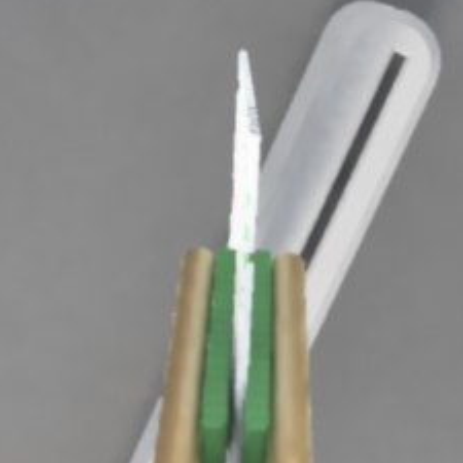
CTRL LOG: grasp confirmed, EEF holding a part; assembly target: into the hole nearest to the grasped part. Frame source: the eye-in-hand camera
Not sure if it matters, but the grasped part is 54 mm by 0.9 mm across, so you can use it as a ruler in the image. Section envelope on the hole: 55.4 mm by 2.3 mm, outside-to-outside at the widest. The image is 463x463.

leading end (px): (234, 221)
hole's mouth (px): (328, 210)
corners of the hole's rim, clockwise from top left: (394, 51), (407, 57), (266, 359), (254, 354)
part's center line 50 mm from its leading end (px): (236, 315)
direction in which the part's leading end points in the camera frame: [-0.05, -0.24, 0.97]
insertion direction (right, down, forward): [-0.04, -0.23, 0.97]
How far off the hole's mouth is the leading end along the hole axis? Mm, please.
Unclear from nearly end-on: about 1 to 21 mm. A look from the side would help.
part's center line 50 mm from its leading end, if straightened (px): (229, 312)
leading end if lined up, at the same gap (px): (330, 215)
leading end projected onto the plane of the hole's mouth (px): (234, 215)
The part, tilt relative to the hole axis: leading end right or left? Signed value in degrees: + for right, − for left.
-1
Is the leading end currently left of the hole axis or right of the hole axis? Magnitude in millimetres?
left, 15.4 mm
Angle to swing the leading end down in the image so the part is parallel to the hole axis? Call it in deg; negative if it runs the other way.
0
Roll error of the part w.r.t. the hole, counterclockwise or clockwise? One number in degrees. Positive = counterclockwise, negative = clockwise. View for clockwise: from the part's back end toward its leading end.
21
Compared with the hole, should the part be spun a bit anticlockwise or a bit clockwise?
clockwise
